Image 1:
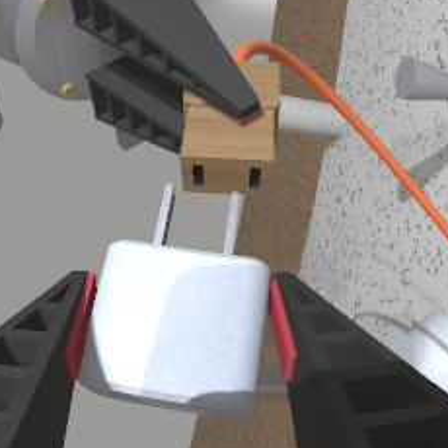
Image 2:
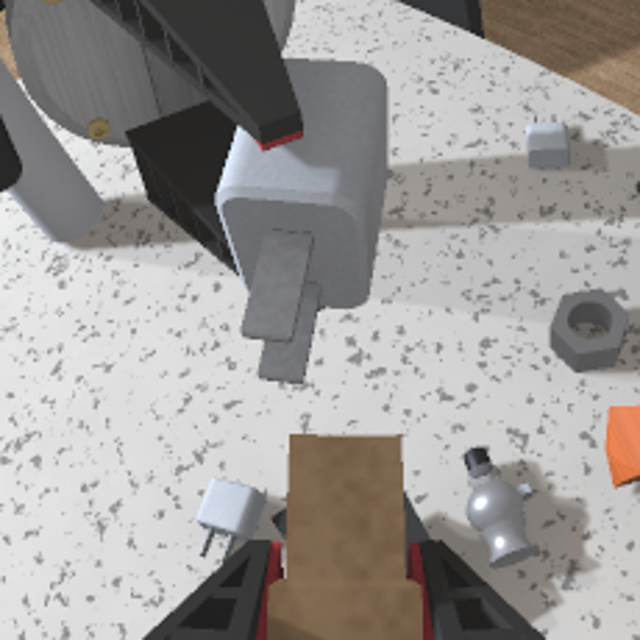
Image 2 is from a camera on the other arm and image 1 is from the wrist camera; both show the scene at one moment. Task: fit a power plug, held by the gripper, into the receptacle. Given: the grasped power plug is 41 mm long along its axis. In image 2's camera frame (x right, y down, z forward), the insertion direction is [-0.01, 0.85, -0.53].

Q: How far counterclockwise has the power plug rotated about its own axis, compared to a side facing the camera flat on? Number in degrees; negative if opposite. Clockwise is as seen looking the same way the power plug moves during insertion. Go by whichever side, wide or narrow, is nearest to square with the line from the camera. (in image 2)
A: -13
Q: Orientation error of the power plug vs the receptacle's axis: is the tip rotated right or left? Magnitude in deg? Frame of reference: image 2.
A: Left, 9 degrees
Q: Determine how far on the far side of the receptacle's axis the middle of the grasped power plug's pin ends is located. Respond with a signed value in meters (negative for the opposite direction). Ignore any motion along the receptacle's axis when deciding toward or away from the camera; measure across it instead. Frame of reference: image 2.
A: -0.0034
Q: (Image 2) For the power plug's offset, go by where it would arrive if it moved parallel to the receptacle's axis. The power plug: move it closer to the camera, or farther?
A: Farther
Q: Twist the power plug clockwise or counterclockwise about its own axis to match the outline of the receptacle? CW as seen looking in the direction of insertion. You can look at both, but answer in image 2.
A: Counterclockwise
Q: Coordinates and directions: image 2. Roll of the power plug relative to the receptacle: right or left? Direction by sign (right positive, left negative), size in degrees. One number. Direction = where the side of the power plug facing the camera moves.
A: -3
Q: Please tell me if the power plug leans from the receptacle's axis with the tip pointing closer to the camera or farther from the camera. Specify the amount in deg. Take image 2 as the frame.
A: Farther, 4 degrees
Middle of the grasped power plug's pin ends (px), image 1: (202, 194)
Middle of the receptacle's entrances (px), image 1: (226, 177)
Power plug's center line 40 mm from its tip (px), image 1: (165, 398)
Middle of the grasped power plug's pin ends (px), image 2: (273, 361)
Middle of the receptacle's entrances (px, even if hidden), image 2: (345, 465)
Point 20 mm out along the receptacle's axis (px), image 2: (345, 325)
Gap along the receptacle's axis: 0.0124 m
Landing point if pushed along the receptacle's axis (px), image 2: (268, 453)
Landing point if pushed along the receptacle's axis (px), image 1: (208, 148)
